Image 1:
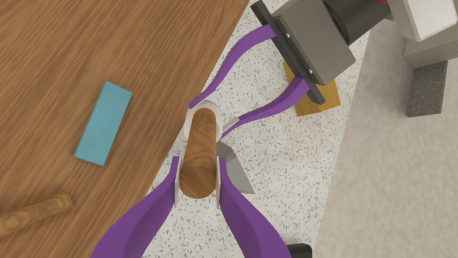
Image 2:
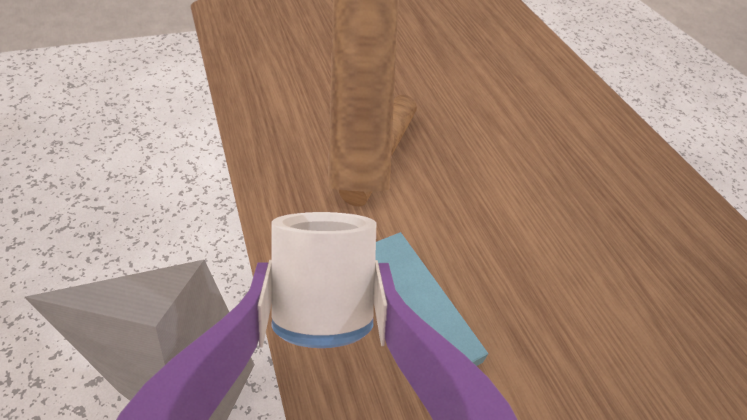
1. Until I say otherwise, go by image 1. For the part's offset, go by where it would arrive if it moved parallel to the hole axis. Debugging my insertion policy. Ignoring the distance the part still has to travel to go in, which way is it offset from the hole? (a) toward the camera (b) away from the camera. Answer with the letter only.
a
